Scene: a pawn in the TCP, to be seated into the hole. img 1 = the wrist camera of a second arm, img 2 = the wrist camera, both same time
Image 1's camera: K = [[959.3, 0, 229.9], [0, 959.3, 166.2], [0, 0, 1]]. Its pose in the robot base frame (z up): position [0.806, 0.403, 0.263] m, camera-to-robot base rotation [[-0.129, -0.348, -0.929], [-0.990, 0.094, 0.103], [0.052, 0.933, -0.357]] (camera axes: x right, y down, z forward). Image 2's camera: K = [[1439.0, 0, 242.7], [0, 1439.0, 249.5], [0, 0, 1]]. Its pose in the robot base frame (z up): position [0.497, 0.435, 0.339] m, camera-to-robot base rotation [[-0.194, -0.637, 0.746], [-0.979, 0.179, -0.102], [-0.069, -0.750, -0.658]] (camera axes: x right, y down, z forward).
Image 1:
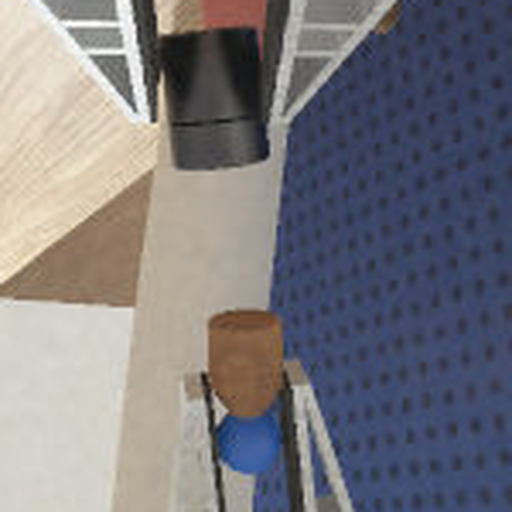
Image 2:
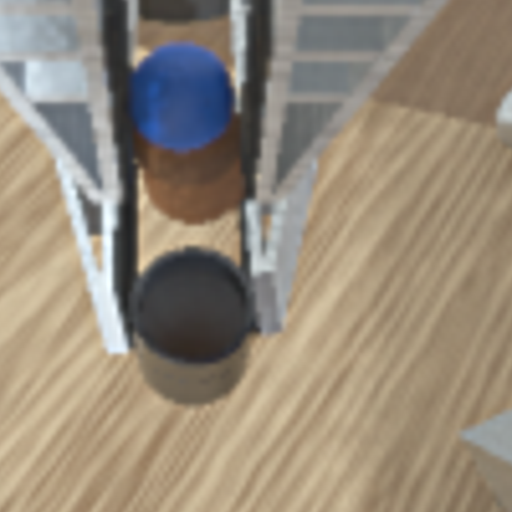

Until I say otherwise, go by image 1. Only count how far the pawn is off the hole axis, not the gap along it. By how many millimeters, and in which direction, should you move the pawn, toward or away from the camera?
8.0 mm away from the camera
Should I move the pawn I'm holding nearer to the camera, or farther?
I should move it farther.
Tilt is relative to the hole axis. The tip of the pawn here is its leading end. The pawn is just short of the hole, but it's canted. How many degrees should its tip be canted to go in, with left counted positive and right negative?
+5°
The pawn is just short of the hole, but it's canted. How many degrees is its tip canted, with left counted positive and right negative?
-5°
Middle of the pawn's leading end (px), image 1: [244, 318]
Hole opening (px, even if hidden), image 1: [221, 162]
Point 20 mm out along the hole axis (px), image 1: [233, 269]
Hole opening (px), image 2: [193, 304]
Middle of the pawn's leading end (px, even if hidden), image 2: [196, 177]
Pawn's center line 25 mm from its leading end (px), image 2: [179, 85]
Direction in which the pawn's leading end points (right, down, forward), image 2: [0.04, 0.35, 0.94]
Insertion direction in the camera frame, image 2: [-0.03, 0.34, 0.94]
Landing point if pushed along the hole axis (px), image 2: [195, 251]
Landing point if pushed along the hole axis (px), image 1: [227, 168]
